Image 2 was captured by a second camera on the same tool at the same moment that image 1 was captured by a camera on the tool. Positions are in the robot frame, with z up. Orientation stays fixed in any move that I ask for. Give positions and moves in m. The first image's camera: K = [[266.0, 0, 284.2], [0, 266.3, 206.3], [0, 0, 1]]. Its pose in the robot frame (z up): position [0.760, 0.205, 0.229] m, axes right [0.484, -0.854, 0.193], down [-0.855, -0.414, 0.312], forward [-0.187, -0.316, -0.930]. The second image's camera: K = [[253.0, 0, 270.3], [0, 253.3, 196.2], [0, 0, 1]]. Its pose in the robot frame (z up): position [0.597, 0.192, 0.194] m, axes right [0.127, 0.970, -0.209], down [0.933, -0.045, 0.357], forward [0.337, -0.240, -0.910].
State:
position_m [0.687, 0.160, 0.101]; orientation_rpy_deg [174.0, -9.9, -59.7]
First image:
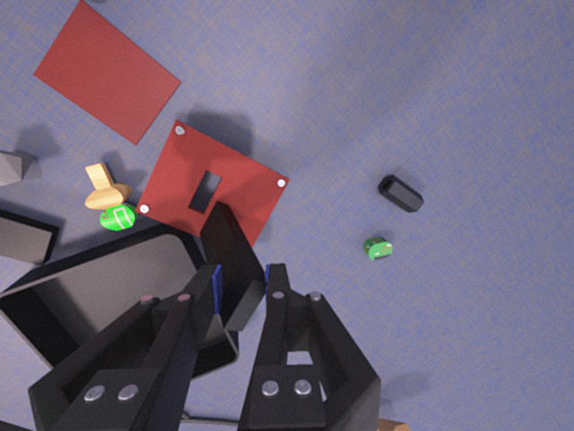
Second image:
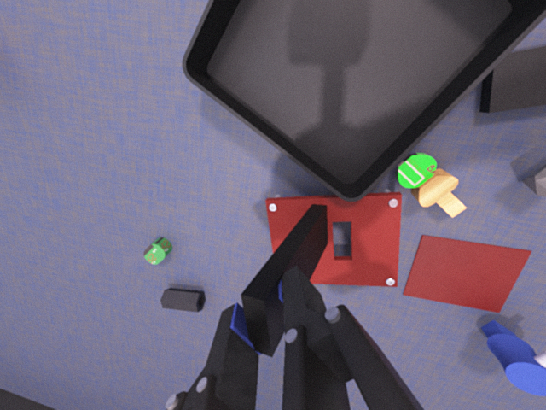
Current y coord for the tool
0.160 m
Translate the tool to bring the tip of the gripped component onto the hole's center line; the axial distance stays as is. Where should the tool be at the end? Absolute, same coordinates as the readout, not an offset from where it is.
[0.703, 0.175, 0.101]
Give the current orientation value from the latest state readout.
[174.0, -9.9, -59.7]
